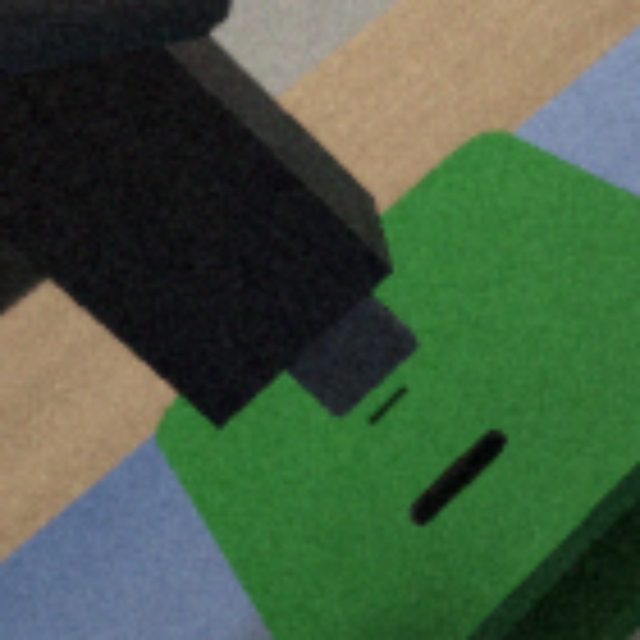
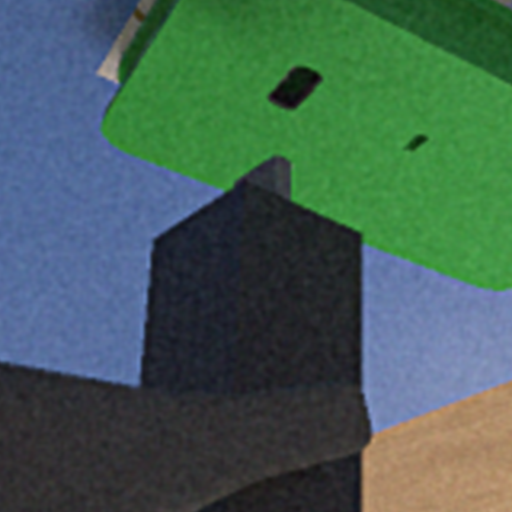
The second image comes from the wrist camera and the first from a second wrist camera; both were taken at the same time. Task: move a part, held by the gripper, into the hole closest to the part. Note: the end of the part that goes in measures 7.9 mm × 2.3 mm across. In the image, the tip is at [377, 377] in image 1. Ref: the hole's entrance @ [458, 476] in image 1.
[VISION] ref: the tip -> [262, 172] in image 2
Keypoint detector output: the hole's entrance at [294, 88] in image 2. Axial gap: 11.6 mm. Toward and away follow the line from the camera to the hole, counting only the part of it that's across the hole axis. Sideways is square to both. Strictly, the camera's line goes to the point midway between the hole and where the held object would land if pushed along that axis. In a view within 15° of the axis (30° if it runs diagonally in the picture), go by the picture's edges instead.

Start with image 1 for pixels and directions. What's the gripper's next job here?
Swing the part's back end 6° to the right and 6° nearer to the camera, pivoting on its tip. Roll it 14° anticlockwise, as seen from its back end. Move the part 1 mm further from the camera. Then slide it straight in.

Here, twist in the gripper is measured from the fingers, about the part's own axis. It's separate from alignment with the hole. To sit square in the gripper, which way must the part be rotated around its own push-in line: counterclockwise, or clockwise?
It must be rotated clockwise, by 18 degrees.

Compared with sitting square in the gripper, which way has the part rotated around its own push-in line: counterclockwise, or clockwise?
It has rotated counterclockwise, by 18 degrees.

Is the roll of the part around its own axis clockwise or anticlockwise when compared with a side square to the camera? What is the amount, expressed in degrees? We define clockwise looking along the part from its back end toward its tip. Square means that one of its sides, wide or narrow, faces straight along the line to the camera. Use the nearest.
clockwise, 14°
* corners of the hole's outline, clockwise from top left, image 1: [408, 510], [491, 429], [506, 442], [422, 525]
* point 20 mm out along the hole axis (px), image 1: [301, 292]
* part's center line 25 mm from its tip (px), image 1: [125, 140]
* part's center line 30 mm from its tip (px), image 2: [250, 436]
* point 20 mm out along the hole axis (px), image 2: [261, 244]
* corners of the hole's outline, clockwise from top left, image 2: [298, 65], [322, 76], [291, 110], [268, 100]
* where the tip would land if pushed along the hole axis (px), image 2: [282, 83]
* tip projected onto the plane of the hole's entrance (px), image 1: [466, 482]

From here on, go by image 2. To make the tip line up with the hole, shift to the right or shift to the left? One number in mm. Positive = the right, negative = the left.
+1

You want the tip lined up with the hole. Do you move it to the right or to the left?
right
